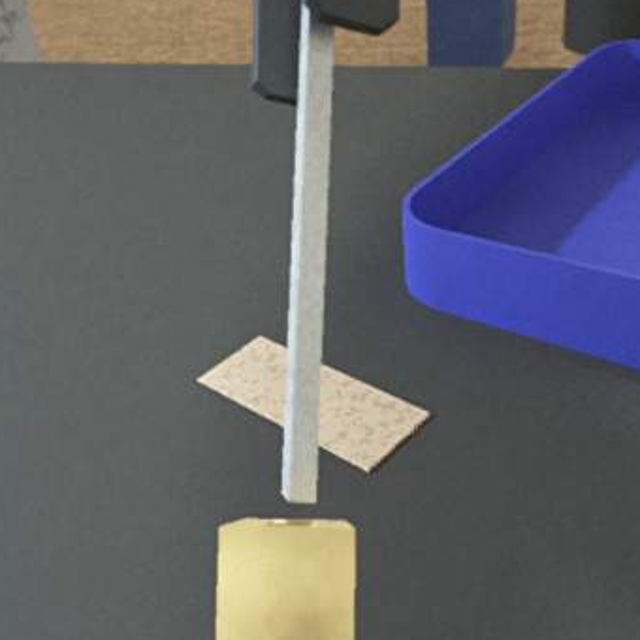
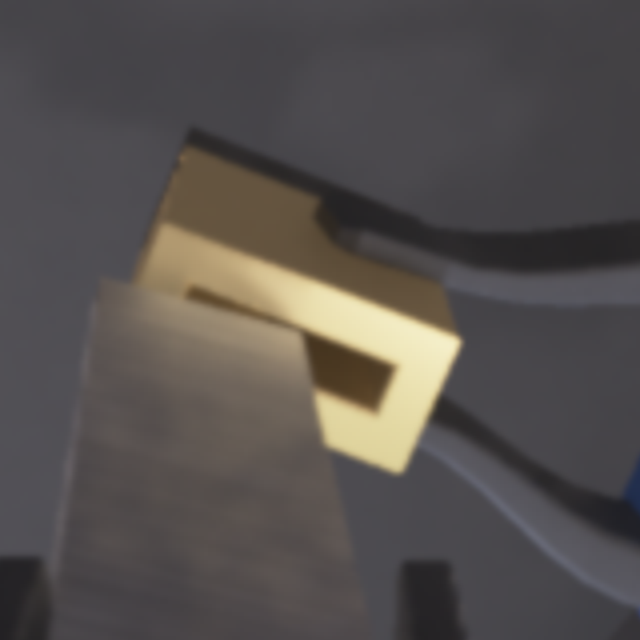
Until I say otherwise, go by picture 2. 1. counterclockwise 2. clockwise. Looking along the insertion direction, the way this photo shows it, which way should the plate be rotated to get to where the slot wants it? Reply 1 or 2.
2

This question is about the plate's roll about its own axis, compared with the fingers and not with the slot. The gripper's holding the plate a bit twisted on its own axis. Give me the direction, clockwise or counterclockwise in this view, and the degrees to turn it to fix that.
Counterclockwise, 17°

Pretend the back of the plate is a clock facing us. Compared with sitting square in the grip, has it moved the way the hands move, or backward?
It has moved the way the hands move, 17°.

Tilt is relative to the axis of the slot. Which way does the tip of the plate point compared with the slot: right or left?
Left

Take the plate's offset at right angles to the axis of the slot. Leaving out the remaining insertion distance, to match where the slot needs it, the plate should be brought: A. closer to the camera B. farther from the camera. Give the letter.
B

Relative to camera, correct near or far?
Far

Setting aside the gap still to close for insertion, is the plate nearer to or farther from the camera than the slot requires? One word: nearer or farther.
nearer

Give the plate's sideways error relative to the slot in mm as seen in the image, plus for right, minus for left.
-9.9 mm
